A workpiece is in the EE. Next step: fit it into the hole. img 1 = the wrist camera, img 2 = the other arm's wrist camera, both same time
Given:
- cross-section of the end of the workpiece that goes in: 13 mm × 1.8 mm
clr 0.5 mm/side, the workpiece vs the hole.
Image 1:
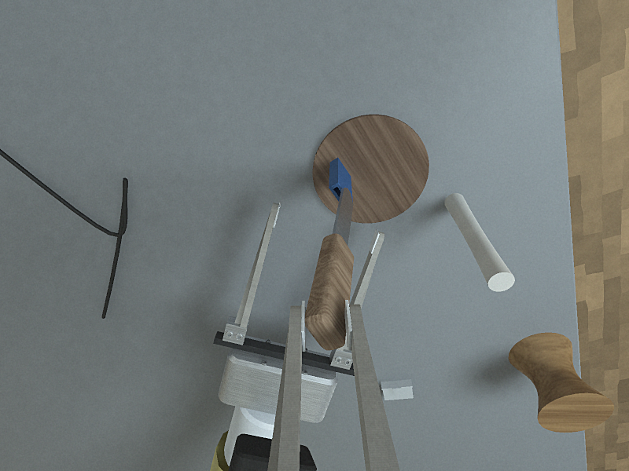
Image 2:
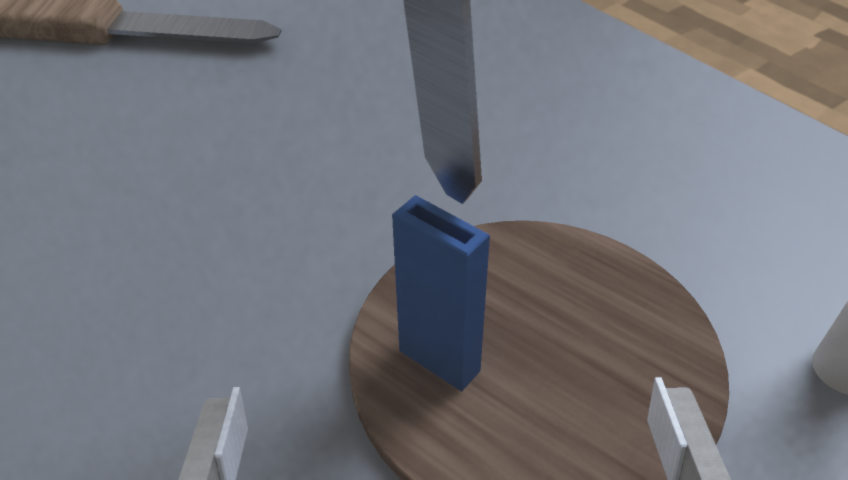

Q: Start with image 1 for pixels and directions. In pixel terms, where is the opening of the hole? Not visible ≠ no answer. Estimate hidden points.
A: (341, 196)
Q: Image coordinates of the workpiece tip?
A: (348, 190)
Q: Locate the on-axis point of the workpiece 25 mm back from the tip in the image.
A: (345, 210)
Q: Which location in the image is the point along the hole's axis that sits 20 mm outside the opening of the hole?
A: (341, 211)
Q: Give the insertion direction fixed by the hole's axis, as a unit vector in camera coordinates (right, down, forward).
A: [0.05, -0.54, 0.84]
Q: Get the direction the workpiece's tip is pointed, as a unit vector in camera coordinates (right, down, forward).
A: [0.15, -0.56, 0.81]
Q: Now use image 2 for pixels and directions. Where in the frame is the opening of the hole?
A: (440, 222)
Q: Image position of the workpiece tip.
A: (455, 198)
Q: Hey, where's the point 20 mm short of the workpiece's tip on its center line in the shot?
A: (447, 119)
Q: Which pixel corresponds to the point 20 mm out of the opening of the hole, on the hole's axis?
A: (440, 140)
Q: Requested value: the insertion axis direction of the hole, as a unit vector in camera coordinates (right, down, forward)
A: [0.01, 0.70, 0.71]
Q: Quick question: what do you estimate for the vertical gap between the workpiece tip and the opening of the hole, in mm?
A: 1.2
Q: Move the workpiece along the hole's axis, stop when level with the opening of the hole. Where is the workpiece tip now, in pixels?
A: (455, 202)
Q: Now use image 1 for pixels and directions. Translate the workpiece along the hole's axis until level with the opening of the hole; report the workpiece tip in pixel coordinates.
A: (348, 190)
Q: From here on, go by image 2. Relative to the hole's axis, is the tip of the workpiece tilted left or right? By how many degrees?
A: 5° right
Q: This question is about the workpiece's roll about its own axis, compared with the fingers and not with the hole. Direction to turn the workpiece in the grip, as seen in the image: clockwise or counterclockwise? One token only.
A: clockwise
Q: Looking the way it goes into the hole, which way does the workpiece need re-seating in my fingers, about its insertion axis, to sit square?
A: Clockwise
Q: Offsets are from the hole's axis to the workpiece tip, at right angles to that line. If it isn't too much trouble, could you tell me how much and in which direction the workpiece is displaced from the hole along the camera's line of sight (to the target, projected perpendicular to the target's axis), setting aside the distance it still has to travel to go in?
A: 5.8 mm away from the camera
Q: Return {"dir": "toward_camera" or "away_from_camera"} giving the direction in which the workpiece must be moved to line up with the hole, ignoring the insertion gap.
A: {"dir": "toward_camera"}
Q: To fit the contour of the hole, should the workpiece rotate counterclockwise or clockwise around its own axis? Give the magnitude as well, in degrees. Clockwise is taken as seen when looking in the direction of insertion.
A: 5° counterclockwise
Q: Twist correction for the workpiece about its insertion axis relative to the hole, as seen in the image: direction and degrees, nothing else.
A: counterclockwise 5°
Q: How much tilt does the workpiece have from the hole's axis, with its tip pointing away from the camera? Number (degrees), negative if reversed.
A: 3
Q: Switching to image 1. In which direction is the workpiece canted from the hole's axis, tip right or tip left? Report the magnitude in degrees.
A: 6° right
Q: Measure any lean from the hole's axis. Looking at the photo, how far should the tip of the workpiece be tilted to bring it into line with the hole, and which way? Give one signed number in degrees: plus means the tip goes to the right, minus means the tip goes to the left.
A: -6°
